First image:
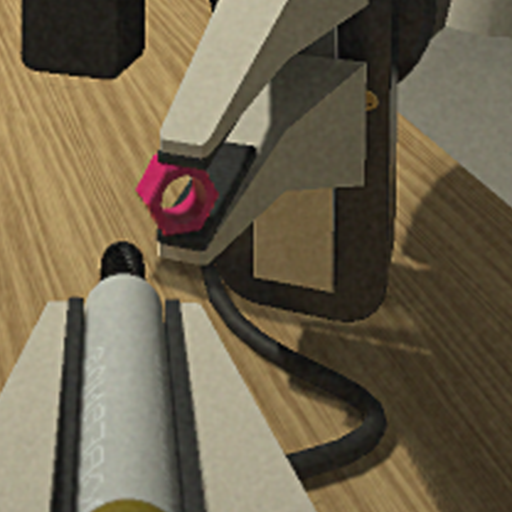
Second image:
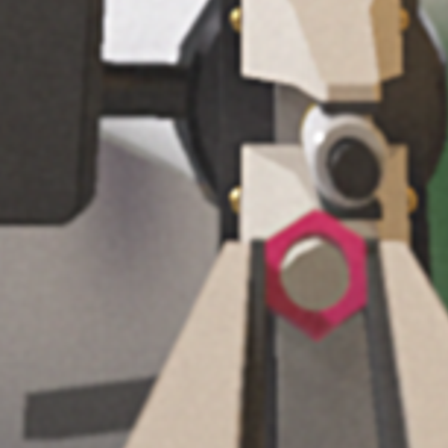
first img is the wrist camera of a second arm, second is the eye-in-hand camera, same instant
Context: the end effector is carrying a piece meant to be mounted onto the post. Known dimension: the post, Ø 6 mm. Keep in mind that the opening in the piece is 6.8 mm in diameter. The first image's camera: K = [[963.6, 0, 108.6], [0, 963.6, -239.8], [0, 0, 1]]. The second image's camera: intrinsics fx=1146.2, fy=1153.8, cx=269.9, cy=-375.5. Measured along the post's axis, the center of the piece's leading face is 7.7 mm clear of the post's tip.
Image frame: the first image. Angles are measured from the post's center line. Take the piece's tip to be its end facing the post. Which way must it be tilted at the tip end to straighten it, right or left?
left

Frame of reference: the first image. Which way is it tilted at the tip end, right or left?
right

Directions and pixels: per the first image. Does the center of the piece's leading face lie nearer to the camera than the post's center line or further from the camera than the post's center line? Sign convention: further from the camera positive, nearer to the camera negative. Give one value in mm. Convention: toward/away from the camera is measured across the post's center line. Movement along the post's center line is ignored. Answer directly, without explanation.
-4.0

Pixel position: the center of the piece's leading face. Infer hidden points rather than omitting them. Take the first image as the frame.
[184, 200]

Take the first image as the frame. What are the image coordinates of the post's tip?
[122, 261]

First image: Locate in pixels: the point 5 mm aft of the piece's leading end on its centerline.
[171, 185]

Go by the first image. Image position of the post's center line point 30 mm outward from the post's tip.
[120, 168]

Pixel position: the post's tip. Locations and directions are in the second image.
[356, 173]

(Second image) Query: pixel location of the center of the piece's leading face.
[315, 278]

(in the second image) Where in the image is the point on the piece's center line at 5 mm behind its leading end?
[315, 269]

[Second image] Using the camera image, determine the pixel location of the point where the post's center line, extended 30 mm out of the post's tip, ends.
[378, 213]

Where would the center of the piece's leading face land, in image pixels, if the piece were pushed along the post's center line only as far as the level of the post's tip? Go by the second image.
[312, 263]

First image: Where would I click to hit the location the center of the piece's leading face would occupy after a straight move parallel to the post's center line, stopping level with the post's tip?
[188, 226]
